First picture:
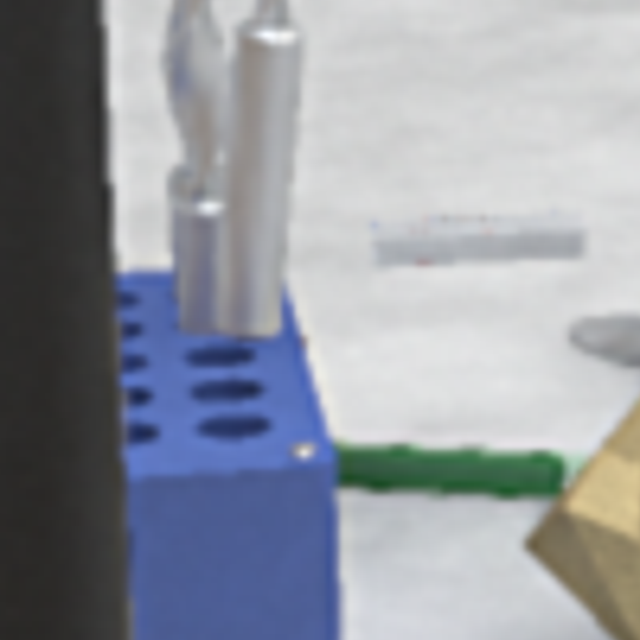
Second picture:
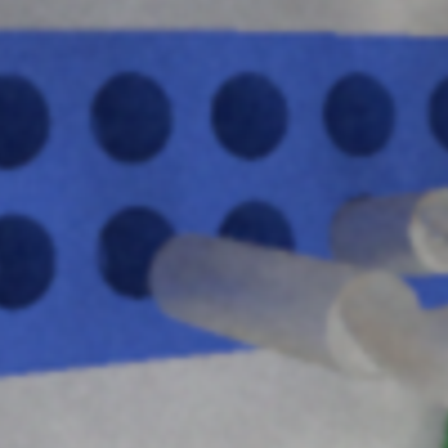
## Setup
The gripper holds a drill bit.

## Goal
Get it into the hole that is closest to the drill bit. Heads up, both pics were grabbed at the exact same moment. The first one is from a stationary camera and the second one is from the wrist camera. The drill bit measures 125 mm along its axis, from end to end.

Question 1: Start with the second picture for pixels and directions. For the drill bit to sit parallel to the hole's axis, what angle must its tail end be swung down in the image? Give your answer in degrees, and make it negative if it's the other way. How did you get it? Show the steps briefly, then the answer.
Leading end at (187, 276)
50 mm back along its center line: (354, 321)
If it were straight, that would be at (358, 265)
The difference has a component of 54.6 px down in the image
At about 8.78 px/mm, that's 54.6 / 8.78 = 6.2 mm
Its tail end leans asin(6.2 / 50) = 7° that way, so its leading end points up in the image
=> -7
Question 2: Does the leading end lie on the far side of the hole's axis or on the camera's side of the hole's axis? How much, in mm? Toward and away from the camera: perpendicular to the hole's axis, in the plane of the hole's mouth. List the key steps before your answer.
The second picture: leading end at (187, 276), hole at (137, 252)
The first picture: leading end at (244, 332), hole at (226, 390)
Let g be the gap along the axis, d the offset away from the second picture's camera, and s the offset downward in the second picture
s ≈ 4.0 mm
In the second picture it looks 6.7 mm out along the axis: 0.37 g + 0.93 d - 0.02 s = 6.7
In the first picture it looks 10.2 mm out along the axis: 0.95 g + 0.32 d + 0.02 s = 10.2
Solving: g = 9.5 mm, d = 3.5 mm
=> 3.5 mm to the far side
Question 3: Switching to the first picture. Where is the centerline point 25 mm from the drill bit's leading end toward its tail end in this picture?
(256, 197)
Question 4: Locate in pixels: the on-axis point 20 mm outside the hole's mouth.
(220, 283)
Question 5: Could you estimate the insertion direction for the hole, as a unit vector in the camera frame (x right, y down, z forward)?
[0.06, 0.93, 0.36]
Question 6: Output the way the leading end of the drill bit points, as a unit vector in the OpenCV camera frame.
[-0.06, 0.93, 0.37]
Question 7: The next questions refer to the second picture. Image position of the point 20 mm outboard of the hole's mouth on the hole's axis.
(191, 246)
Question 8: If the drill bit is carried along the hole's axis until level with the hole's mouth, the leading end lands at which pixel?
(162, 278)
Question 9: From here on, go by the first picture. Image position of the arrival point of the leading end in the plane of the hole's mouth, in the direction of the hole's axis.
(247, 382)
